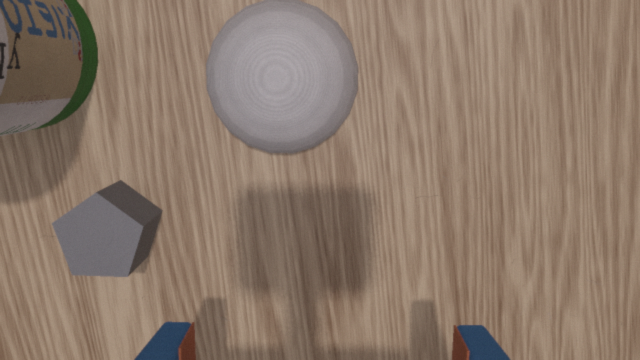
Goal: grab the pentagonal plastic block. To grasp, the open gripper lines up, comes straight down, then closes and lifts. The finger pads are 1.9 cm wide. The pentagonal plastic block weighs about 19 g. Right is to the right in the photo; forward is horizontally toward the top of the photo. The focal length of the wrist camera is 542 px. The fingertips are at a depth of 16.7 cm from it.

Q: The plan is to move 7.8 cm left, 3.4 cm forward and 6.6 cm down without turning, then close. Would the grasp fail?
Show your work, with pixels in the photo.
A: Open fingertips: [43, 195] and [232, 197]
Their height above the table: 0.7 cm
Way in: clear.
The fingers overlap it by 1.8 cm from their tips.
Width at the pads: 3.3 cm
Once gripped, the pads press on it about 20° from head-on.
Weight: about 19 g
Center of mass: [110, 230], 1.1 cm horizontally from the middle of where it's gripped
The pads can hold that.
Answer: No.

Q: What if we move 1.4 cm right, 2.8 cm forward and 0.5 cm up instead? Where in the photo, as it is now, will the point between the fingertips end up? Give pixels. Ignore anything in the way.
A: [372, 272]

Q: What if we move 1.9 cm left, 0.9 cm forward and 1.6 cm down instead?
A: [266, 303]

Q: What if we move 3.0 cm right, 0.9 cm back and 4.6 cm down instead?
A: [400, 315]
